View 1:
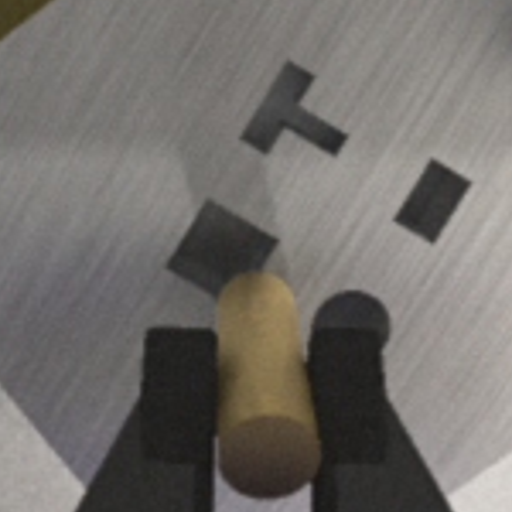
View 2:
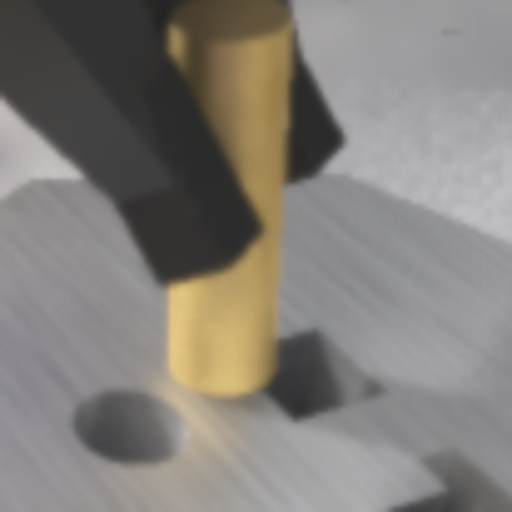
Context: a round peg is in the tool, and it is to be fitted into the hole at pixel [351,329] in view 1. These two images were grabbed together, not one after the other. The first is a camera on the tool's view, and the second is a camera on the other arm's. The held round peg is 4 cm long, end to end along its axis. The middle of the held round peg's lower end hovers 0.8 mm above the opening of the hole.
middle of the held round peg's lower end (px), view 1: (255, 306)
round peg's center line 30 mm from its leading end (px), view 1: (264, 413)
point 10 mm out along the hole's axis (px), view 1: (360, 351)
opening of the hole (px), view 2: (129, 426)
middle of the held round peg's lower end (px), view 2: (222, 364)
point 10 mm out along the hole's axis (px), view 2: (141, 350)
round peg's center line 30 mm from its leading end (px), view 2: (228, 110)
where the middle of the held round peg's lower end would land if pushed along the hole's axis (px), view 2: (220, 370)
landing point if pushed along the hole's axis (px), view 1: (255, 305)

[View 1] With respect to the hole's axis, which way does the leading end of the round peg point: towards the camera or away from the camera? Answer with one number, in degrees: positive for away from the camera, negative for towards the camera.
-7

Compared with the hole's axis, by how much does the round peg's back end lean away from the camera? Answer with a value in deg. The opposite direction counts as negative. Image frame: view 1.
+7

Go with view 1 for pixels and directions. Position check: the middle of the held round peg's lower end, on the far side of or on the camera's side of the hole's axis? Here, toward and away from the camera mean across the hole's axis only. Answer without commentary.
camera's side

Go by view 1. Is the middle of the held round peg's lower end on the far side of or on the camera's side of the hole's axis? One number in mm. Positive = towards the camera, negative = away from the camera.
+6.9

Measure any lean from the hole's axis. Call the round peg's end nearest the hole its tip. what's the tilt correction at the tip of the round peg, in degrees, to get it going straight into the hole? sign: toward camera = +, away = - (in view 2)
-2°
